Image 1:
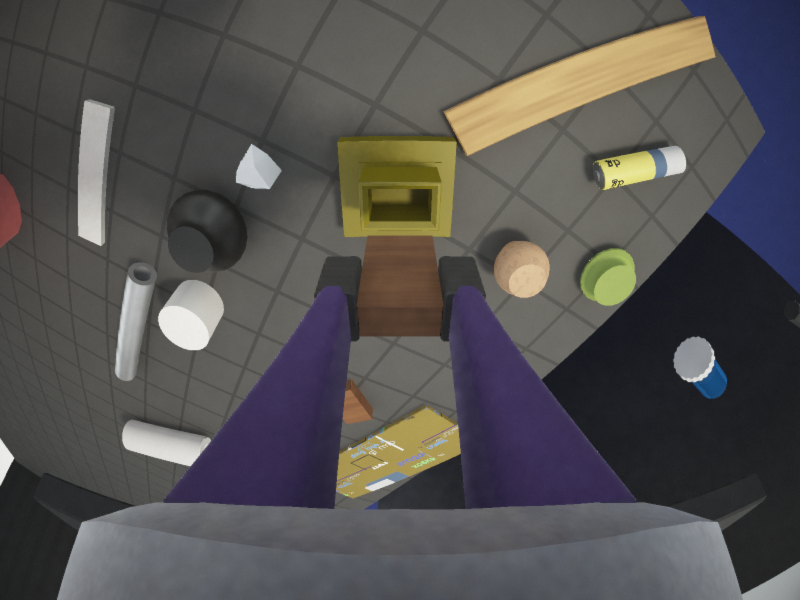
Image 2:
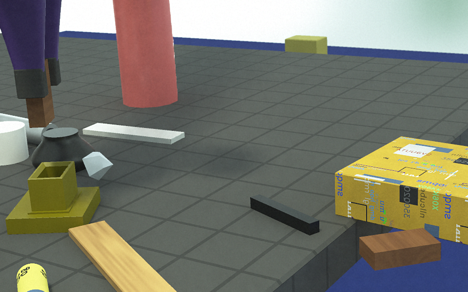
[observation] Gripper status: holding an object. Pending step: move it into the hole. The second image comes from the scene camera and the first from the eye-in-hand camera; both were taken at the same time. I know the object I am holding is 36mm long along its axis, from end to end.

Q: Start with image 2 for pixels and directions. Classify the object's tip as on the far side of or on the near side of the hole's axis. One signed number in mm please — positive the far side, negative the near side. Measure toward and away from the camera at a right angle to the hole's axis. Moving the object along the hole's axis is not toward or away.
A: 1

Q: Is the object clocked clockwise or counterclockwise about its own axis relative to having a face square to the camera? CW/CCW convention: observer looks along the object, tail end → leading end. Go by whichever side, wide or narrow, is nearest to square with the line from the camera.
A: clockwise

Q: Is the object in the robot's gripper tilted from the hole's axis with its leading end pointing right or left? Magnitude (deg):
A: 0.0 deg
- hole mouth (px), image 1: (400, 207)
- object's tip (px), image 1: (399, 248)
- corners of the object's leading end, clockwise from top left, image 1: (367, 235), (432, 235), (431, 261), (368, 261)
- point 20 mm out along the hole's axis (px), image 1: (400, 230)
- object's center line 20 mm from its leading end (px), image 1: (399, 284)
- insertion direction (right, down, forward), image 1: [0.00, -0.60, 0.80]
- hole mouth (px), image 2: (51, 169)
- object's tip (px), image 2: (42, 122)
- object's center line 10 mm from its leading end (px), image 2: (40, 106)
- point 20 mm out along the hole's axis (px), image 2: (47, 137)
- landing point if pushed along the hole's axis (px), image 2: (48, 169)
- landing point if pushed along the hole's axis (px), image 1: (399, 211)
